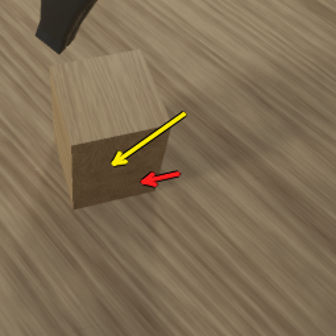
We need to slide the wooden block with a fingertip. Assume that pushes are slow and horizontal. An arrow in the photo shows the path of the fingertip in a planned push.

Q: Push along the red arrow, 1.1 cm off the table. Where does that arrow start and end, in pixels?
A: From (177, 173) to (143, 181)

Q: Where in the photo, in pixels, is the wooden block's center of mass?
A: (105, 132)

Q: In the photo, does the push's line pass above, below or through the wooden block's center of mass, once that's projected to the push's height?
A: Below it

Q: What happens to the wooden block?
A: It slides, and turns clockwise by about 15° (seen from above).
